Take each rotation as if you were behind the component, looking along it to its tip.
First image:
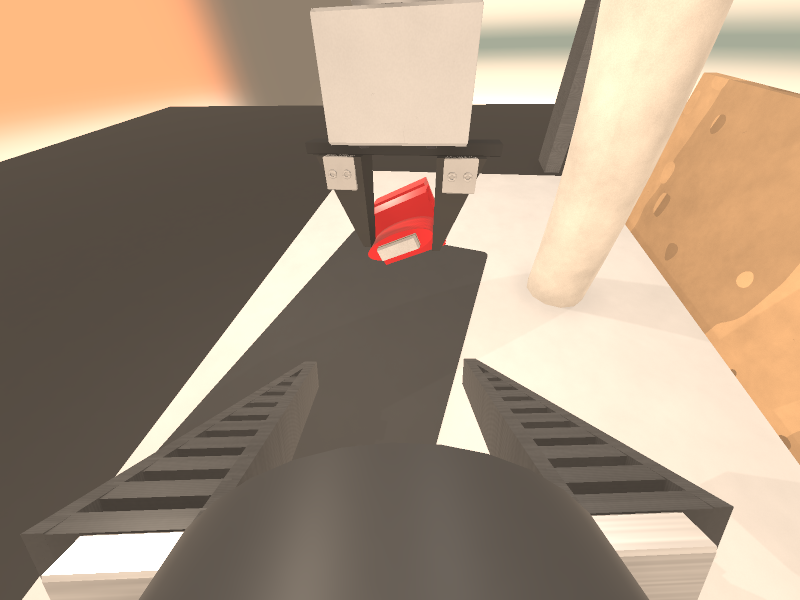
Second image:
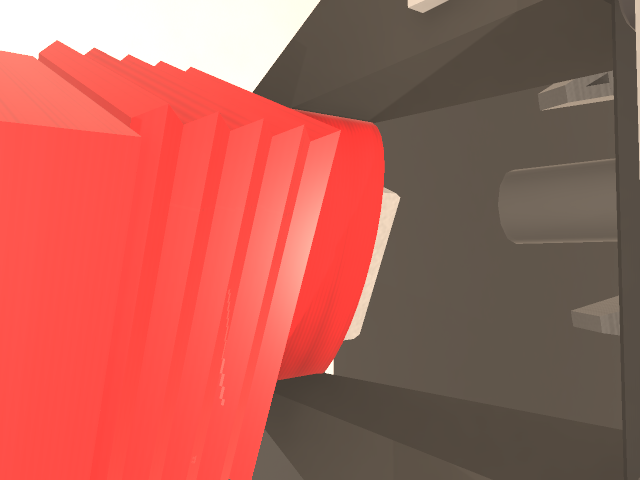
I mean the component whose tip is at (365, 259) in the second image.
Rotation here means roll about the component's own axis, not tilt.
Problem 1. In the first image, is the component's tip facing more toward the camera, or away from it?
Toward
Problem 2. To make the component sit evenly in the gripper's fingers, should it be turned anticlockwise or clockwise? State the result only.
Anticlockwise
